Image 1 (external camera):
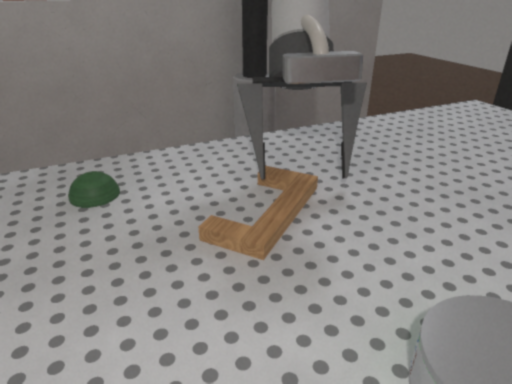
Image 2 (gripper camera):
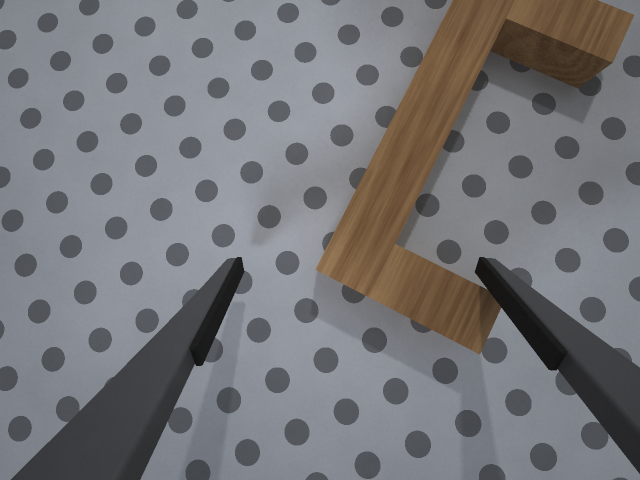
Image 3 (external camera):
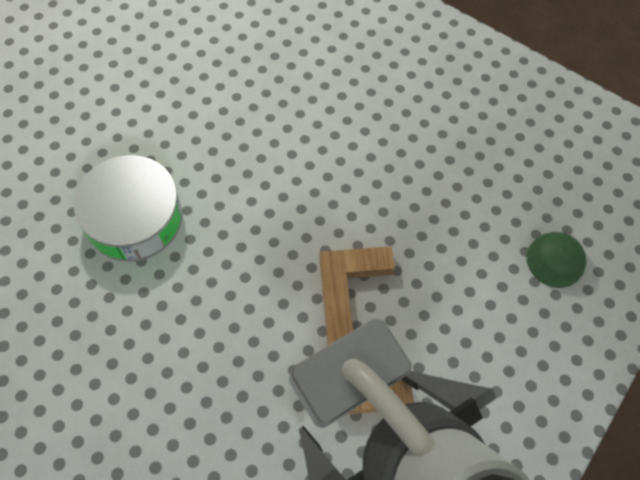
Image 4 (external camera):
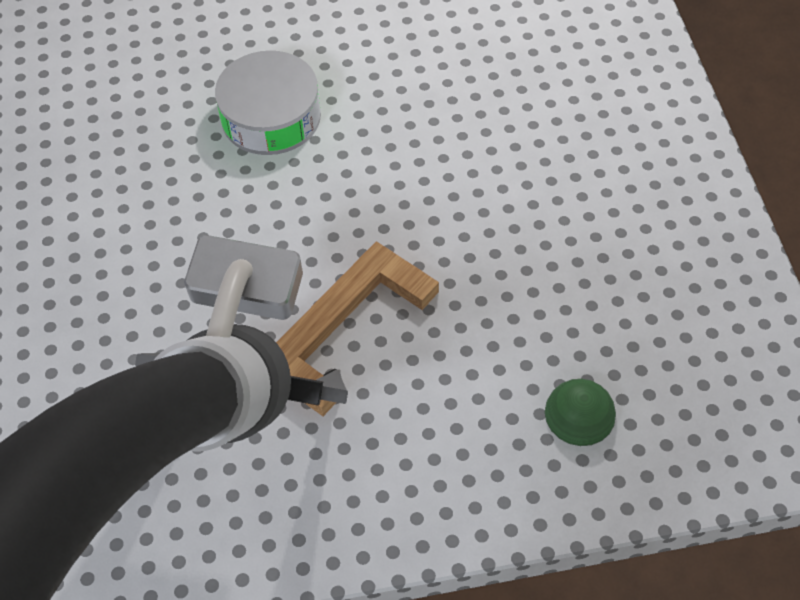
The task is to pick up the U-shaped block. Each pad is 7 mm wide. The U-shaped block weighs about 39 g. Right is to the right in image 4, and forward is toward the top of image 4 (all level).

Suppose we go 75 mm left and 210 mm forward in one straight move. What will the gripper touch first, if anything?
The U-shaped block
